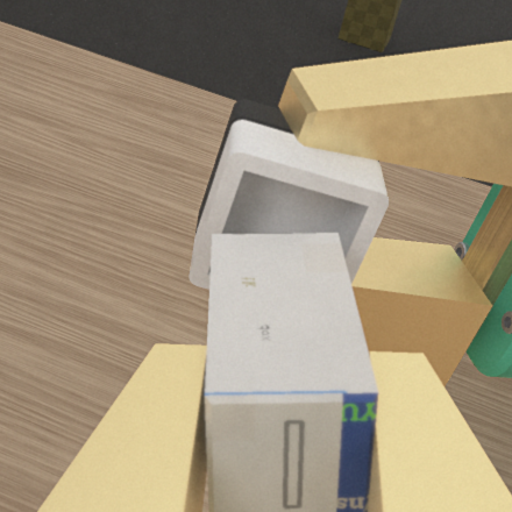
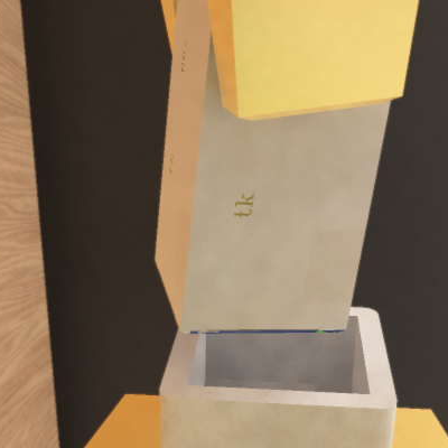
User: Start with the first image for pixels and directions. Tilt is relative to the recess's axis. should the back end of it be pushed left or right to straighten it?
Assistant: left
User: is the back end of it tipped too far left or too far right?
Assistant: right
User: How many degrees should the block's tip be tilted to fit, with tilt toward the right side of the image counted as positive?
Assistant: 3°
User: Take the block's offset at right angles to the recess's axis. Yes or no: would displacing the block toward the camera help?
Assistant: Yes
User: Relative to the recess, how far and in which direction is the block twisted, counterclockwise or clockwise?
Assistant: It's twisted 18° counterclockwise.
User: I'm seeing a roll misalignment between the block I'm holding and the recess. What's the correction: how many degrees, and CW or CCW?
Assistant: 18° CW
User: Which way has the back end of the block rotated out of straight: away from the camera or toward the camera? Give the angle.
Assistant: Toward the camera, 5°
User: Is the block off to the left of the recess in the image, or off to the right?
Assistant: It's off to the left.
